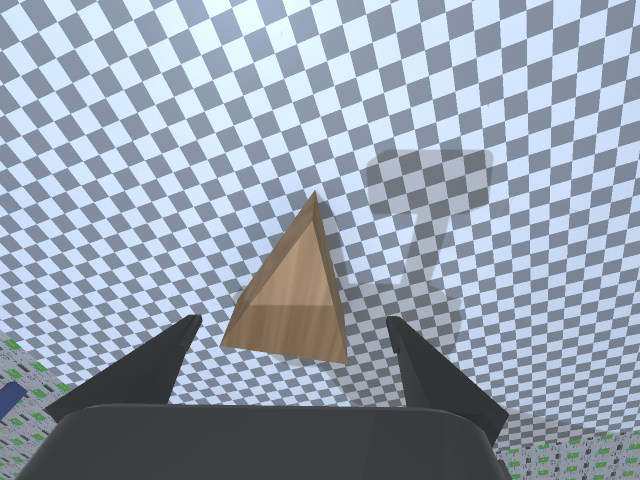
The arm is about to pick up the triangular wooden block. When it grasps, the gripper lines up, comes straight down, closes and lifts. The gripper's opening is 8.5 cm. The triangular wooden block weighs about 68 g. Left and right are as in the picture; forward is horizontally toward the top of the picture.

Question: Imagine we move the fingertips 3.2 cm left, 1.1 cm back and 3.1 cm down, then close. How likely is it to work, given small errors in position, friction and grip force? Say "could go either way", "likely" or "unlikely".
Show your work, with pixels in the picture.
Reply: Open fingertips: (170, 292) and (318, 293)
Their height above the table: 1.6 cm
Way in: a finger hits the triangular wooden block at (321, 323).
Answer: unlikely

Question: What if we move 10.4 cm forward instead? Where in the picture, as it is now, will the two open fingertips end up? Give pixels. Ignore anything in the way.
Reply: (135, 54) and (424, 52)

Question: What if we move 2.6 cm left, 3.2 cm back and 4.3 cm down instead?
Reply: (196, 306) and (328, 307)

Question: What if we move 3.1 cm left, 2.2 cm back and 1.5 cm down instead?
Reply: (164, 327) and (320, 329)

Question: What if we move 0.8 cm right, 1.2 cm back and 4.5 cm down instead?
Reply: (246, 280) and (384, 281)

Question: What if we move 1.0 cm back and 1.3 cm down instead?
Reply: (215, 314) and (379, 316)

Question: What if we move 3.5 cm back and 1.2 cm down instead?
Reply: (222, 349) and (375, 350)

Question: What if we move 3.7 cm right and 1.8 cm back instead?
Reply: (283, 344) and (458, 346)

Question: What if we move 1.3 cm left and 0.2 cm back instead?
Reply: (175, 320) and (357, 322)
